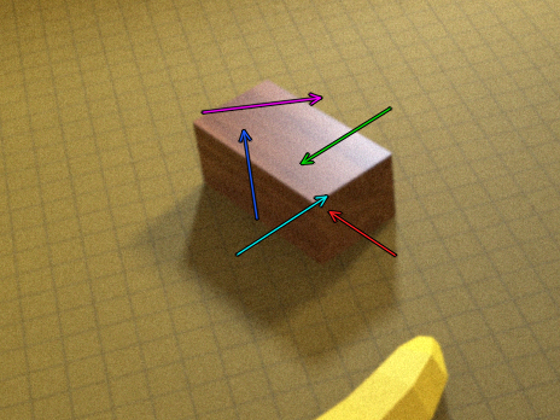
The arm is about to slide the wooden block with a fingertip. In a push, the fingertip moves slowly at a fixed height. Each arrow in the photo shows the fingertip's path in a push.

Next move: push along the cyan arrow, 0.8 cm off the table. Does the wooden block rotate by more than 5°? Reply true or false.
true
